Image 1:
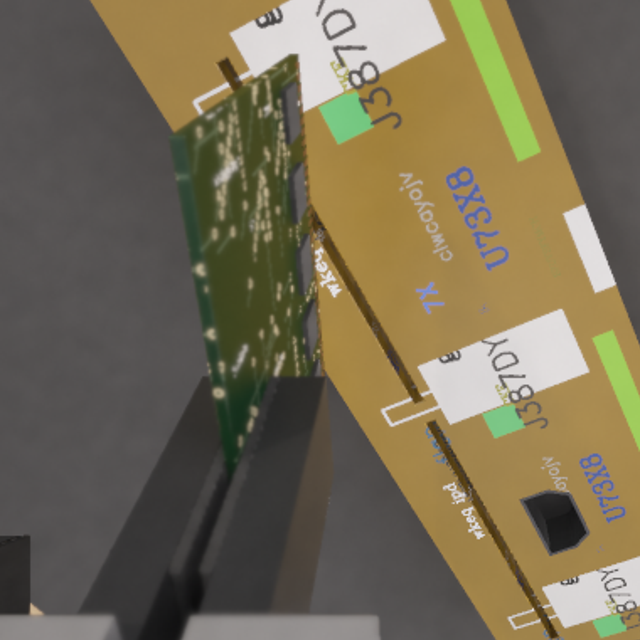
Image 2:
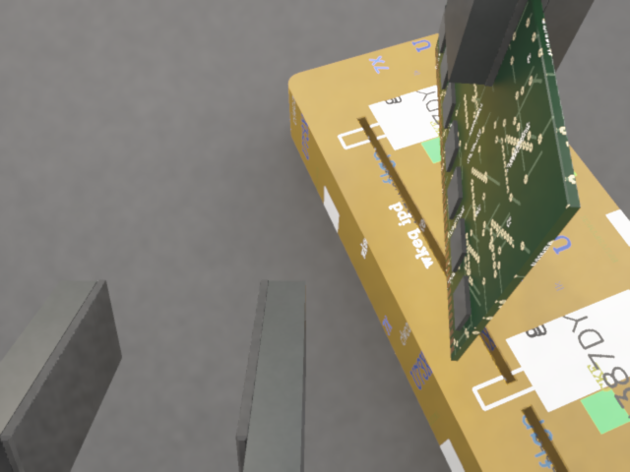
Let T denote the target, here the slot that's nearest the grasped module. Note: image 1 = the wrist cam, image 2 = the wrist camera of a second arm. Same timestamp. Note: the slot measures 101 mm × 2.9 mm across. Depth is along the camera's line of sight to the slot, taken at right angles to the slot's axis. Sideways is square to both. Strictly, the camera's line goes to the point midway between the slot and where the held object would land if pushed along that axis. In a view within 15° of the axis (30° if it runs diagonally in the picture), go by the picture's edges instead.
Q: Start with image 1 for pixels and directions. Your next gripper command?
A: Turn the grasped module 25° counterclockwise, as seen from its tail end. Then push it straight in.
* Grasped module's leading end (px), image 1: (315, 297)
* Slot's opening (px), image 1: (332, 252)
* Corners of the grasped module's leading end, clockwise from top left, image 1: (291, 68), (300, 68), (332, 467), (326, 467)
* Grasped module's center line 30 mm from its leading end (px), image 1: (289, 369)
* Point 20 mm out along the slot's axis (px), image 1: (320, 284)
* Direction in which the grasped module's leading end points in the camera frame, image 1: [0.01, -0.47, 0.88]
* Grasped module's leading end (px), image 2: (444, 181)
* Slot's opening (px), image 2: (426, 232)
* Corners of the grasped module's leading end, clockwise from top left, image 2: (435, 56), (440, 56), (456, 350), (449, 349)
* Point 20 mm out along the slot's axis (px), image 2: (439, 197)
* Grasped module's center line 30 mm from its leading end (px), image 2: (472, 105)
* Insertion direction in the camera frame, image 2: [0.00, 0.49, 0.87]
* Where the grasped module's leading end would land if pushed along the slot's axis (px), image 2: (426, 231)
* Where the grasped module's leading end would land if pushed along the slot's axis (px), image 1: (332, 250)
